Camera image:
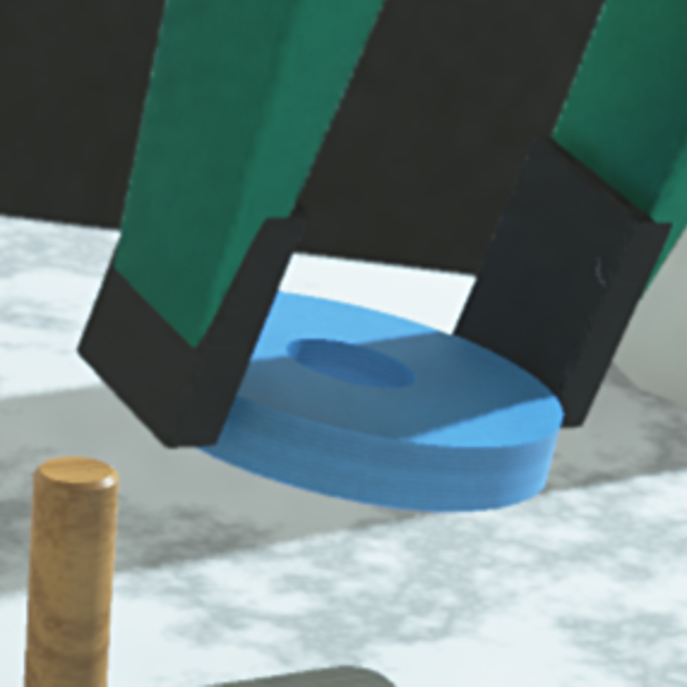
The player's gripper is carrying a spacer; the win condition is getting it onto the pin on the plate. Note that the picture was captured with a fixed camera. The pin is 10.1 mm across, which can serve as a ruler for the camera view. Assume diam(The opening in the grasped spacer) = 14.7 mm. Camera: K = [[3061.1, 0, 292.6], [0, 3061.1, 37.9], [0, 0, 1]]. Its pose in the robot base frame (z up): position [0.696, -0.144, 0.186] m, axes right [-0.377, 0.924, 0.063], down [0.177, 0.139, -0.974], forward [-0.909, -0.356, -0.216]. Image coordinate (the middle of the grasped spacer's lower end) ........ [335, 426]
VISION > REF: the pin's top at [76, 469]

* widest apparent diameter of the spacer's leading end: 432 px
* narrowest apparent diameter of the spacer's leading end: 132 px
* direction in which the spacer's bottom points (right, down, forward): [-0.23, 0.96, 0.19]
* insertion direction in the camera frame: [-0.06, 0.97, 0.22]
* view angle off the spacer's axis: 72.4°
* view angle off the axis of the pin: 69.3°
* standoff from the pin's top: 15 mm
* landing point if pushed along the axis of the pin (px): [326, 551]
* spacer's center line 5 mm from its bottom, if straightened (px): [338, 382]
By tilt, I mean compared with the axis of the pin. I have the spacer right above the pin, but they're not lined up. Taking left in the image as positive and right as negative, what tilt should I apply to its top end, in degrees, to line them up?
9.5°
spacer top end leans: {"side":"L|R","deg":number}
{"side":"R","deg":9.5}
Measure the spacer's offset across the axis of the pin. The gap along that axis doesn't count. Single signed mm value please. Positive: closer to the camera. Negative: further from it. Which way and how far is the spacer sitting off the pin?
21
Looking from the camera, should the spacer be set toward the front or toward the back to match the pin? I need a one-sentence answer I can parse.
It should be set toward the back.
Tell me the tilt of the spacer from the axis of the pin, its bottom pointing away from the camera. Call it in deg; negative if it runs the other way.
-1.3
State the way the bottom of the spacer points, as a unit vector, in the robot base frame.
[0.08, -0.14, -0.99]
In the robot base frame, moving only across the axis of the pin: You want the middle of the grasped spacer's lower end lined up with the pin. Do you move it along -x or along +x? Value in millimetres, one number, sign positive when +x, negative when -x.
-8
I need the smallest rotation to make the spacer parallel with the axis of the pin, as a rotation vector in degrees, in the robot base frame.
[8, 5, 0]
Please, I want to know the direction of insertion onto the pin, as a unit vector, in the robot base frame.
[0.00, 0.00, -1.00]
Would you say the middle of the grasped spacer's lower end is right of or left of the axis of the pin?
right
